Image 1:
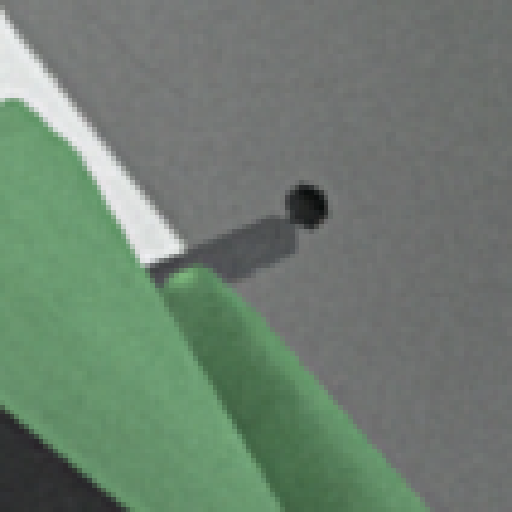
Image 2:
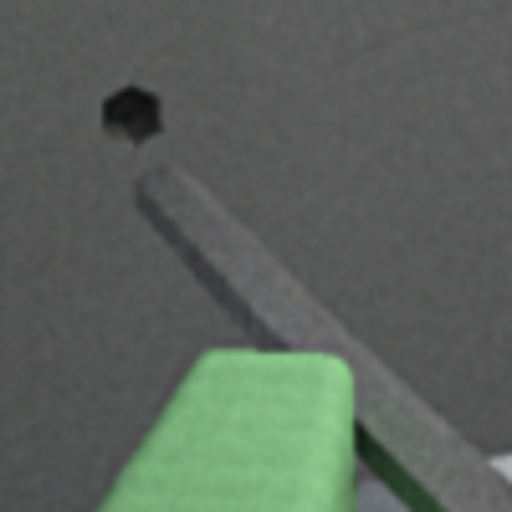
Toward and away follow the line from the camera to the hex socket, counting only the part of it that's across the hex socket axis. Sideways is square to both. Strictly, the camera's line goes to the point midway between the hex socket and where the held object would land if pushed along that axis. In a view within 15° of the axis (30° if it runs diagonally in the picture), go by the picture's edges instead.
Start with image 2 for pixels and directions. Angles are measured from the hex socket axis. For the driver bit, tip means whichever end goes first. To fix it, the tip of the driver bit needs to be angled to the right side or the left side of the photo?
It needs to be angled to the right side.

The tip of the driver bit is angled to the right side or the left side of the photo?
It is angled to the left side.

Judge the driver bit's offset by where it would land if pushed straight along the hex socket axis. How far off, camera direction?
1 mm too far from the camera.

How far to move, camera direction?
1 mm toward the camera.

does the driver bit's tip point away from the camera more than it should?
no

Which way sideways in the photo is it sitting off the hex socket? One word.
left
